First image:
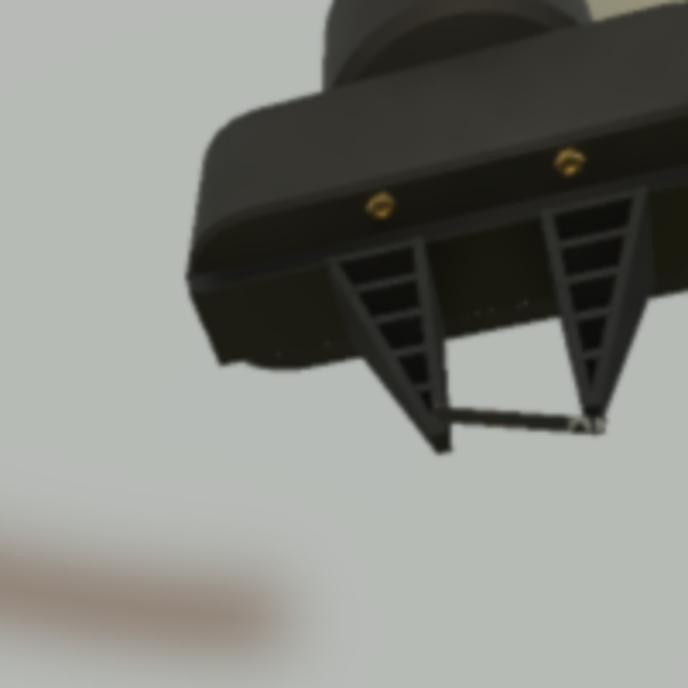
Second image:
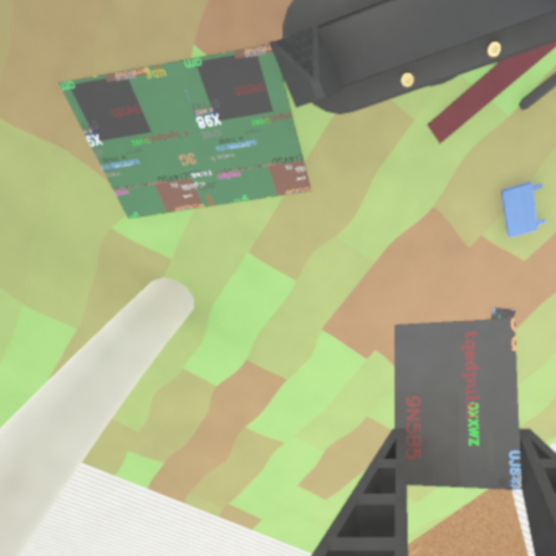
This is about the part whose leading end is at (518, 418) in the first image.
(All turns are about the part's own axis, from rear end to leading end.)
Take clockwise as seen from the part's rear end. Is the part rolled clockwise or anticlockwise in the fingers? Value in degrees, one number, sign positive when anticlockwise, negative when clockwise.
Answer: 15

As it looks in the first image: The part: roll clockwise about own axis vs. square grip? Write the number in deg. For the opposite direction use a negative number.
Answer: 15
